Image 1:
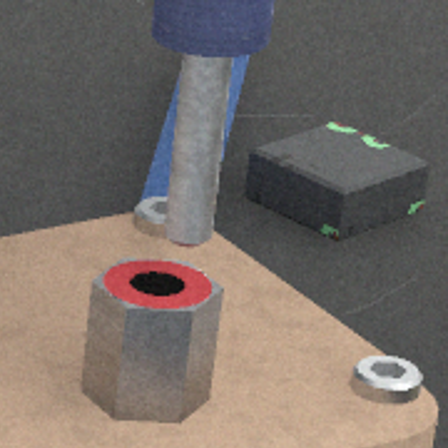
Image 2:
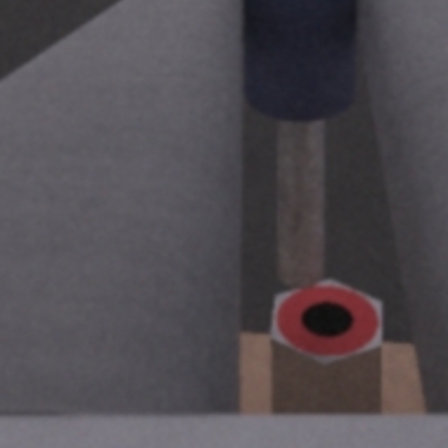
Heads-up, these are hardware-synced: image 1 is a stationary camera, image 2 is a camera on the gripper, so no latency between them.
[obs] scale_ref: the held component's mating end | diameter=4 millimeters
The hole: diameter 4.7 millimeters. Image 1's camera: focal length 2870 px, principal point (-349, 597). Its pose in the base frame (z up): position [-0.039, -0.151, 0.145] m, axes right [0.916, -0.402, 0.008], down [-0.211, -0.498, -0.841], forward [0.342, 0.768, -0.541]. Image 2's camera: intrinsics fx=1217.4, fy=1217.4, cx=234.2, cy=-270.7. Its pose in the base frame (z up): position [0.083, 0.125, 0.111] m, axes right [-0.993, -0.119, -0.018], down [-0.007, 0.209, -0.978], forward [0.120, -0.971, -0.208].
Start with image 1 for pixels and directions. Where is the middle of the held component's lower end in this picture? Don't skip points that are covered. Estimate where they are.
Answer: (187, 240)

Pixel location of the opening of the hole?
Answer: (157, 284)

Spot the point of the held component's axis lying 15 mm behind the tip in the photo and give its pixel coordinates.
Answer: (206, 70)

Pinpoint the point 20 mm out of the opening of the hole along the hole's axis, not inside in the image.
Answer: (183, 60)

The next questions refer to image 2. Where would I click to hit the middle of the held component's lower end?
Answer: (301, 279)

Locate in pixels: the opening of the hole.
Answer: (327, 319)

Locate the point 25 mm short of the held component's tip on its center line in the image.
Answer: (299, 16)

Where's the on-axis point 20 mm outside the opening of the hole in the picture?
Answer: (326, 112)

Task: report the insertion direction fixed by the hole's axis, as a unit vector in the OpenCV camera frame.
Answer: [0.02, 0.98, 0.21]

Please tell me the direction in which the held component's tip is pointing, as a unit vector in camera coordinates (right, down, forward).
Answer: [0.02, 0.98, 0.22]

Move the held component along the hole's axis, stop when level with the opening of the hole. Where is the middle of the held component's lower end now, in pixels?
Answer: (301, 316)

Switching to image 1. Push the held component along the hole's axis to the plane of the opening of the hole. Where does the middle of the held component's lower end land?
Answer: (182, 280)

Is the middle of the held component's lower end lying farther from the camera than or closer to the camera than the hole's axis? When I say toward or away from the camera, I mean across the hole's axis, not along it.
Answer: farther

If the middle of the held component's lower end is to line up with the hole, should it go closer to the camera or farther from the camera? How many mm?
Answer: closer, 1.2 mm

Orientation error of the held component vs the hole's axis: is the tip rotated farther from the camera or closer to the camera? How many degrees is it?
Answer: 0 degrees

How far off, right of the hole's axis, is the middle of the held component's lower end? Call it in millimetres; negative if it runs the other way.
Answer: 2.0

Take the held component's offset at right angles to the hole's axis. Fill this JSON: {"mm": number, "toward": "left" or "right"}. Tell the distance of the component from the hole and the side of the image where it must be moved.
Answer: {"mm": 2.0, "toward": "left"}

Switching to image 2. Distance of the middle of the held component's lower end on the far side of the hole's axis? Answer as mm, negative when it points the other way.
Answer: 0.3

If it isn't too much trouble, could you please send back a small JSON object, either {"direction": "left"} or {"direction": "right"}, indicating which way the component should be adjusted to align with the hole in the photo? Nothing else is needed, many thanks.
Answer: {"direction": "right"}

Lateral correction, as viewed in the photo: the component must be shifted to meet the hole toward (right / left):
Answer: Right
